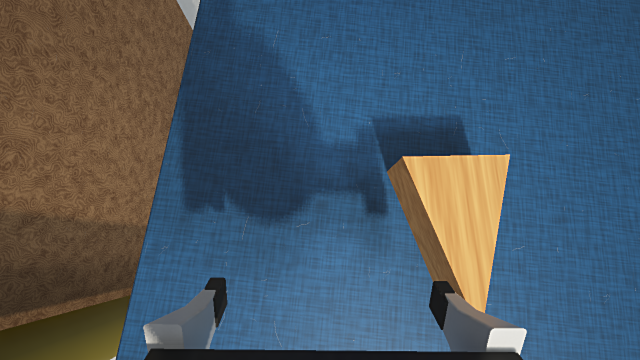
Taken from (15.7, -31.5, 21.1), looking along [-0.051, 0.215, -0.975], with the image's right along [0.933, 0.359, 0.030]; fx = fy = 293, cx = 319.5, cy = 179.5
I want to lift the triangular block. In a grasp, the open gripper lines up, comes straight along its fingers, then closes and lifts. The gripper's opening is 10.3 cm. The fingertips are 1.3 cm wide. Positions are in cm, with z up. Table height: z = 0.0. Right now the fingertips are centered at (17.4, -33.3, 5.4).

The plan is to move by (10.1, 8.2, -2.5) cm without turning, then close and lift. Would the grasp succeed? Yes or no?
No

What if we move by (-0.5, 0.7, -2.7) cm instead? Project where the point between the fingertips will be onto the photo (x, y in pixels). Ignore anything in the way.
(323, 270)

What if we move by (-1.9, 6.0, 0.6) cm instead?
(337, 168)

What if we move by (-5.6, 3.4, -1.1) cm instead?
(258, 194)

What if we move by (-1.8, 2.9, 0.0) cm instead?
(317, 225)

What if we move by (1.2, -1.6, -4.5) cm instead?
(334, 314)

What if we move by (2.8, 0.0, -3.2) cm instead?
(370, 301)

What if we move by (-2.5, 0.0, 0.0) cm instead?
(282, 273)

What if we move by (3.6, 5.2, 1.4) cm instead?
(436, 219)
